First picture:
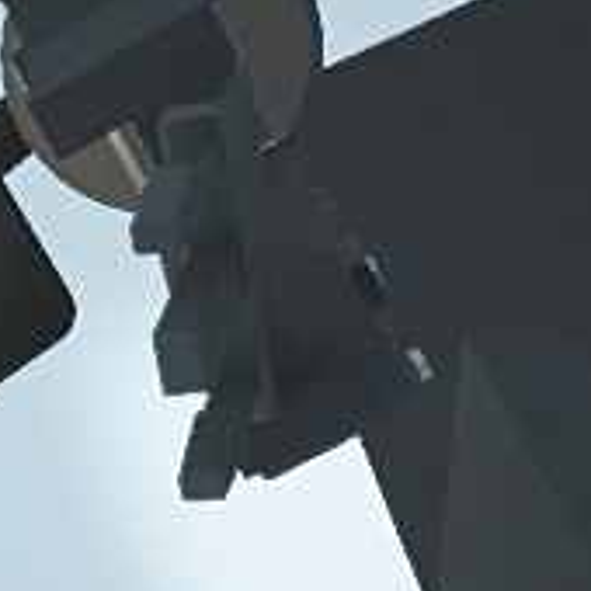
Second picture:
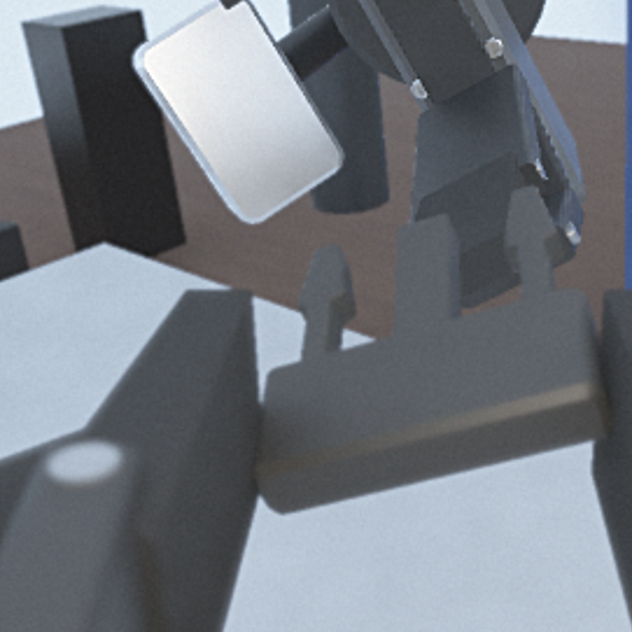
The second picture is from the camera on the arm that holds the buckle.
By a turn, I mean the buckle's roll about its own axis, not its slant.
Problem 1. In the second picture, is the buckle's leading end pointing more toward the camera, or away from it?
Away
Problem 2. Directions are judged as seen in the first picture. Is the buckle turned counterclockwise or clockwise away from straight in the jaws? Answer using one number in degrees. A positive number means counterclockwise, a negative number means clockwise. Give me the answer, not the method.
-19
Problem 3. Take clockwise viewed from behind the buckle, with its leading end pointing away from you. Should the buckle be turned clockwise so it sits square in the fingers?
Yes
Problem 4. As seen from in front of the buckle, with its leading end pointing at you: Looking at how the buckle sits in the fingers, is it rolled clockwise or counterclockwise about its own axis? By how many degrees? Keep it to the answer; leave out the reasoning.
Clockwise, 19°
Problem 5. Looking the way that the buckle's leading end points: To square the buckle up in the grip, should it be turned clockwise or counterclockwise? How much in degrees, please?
Clockwise, 19°
